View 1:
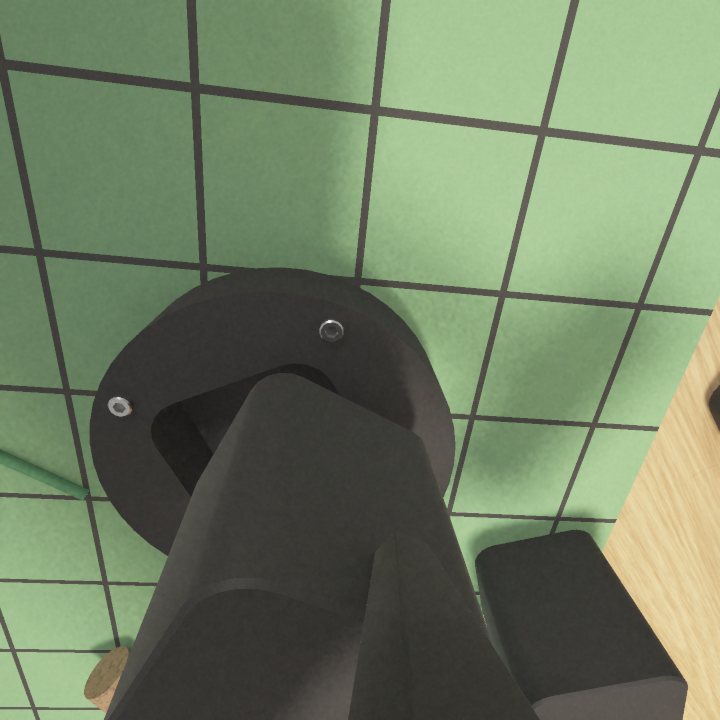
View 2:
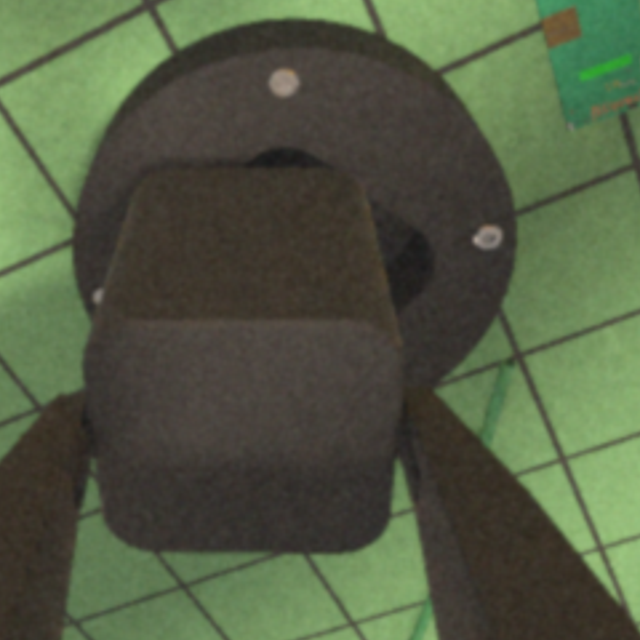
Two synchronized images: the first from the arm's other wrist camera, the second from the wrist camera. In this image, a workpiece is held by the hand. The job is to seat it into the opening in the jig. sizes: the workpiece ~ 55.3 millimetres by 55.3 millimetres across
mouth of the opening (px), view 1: [268, 461]
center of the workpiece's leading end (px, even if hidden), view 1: [310, 474]
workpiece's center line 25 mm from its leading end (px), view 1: [307, 541]
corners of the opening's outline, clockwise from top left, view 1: [134, 417], [319, 352], [385, 499], [227, 548]
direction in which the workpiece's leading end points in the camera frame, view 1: [-0.07, -0.42, 0.91]
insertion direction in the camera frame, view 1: [-0.05, -0.42, 0.90]
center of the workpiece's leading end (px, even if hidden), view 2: [250, 269]
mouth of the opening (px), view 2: [294, 276]
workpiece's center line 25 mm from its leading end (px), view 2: [248, 328]
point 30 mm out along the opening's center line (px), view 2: [300, 344]
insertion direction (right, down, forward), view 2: [0.01, -0.49, 0.87]
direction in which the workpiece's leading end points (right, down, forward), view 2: [0.03, -0.48, 0.88]
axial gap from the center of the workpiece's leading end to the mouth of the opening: 13 mm
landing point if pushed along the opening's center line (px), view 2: [250, 244]
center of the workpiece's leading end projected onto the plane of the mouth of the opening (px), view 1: [313, 448]
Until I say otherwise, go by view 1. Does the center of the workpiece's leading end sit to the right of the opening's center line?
yes
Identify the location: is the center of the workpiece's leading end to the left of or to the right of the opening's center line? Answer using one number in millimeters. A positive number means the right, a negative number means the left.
14
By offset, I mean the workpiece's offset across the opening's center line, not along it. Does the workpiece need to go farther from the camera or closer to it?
Farther from the camera, by 7 mm.
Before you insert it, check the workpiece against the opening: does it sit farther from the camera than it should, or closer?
Closer
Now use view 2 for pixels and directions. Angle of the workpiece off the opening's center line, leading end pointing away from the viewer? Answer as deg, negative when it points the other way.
0.9
